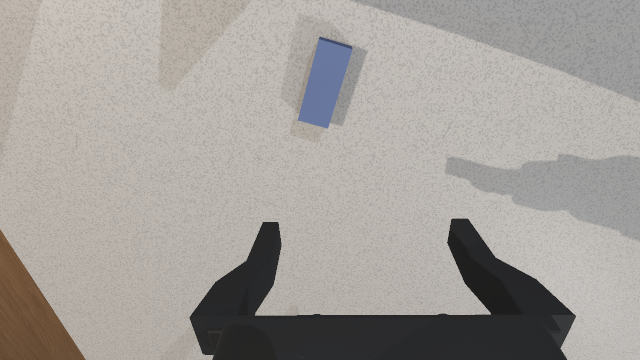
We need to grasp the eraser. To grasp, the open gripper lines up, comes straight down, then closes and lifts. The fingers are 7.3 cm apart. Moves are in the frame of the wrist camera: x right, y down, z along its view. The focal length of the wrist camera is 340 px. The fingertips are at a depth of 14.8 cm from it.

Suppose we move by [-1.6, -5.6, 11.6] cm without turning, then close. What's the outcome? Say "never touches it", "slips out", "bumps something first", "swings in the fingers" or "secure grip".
never touches it
